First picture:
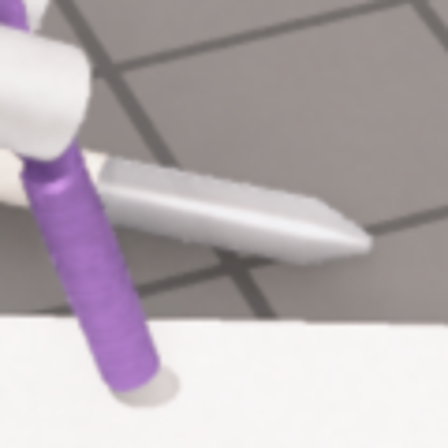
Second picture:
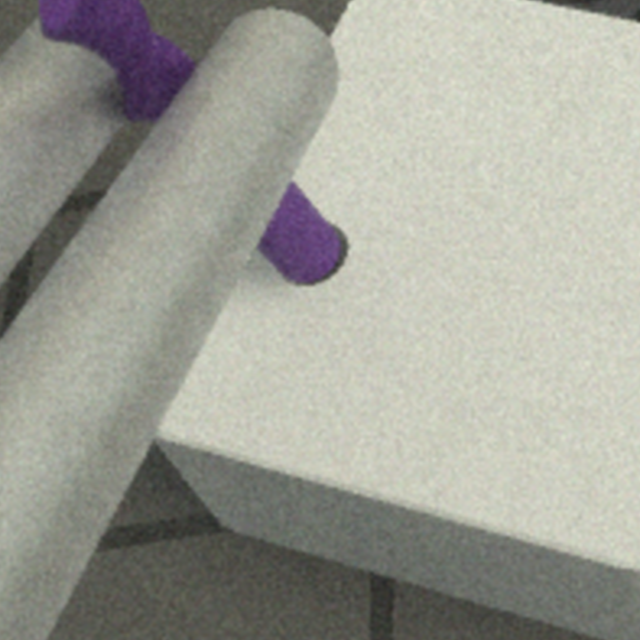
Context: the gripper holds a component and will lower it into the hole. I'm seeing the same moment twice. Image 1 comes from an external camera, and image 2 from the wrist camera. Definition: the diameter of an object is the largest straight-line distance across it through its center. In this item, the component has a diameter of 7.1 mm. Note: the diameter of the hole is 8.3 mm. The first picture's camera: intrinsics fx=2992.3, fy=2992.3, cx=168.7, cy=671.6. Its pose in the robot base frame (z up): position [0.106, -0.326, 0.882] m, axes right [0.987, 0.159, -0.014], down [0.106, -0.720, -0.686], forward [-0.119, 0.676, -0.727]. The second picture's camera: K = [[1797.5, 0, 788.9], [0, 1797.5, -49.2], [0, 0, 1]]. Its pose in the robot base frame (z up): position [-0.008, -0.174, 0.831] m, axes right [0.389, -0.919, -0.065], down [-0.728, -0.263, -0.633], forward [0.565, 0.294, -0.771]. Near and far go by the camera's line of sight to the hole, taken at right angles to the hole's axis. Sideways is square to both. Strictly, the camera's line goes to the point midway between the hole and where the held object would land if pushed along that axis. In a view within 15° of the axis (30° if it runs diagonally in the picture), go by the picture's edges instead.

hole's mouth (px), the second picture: (311, 253)
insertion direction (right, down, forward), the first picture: [0.01, 0.69, 0.73]
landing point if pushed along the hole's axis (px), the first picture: (132, 392)
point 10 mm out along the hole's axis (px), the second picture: (286, 206)
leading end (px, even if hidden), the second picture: (308, 251)
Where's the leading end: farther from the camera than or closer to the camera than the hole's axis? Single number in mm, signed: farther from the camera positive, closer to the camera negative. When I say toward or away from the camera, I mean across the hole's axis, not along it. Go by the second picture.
-2
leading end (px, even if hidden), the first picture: (131, 370)
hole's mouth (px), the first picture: (144, 385)
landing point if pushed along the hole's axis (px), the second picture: (315, 266)
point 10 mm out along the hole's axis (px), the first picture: (142, 316)
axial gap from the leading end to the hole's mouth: 3 mm
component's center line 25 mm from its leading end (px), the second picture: (245, 182)
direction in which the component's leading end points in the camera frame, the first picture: [0.25, 0.57, 0.78]
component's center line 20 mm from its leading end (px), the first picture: (83, 248)
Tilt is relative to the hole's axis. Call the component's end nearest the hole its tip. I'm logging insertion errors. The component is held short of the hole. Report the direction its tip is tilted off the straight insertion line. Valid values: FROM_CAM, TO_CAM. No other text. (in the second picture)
FROM_CAM
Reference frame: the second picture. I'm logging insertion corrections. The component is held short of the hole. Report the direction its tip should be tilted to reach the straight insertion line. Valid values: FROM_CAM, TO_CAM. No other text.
TO_CAM
